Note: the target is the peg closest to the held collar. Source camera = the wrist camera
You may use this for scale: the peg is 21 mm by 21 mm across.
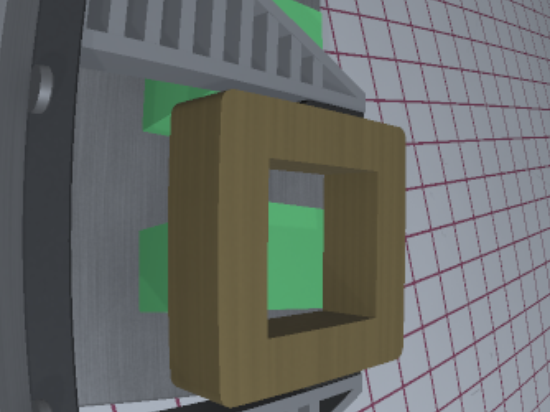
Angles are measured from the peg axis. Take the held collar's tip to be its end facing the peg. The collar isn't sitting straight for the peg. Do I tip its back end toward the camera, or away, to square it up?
Toward
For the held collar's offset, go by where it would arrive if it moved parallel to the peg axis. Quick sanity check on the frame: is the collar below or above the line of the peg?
Above
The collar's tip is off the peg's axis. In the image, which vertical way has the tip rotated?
Up
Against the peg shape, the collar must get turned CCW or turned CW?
CW
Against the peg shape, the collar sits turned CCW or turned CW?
CCW
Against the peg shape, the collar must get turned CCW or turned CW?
CW
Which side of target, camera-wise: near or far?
Near.
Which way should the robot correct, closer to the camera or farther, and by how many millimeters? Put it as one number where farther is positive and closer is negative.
+10.9 mm
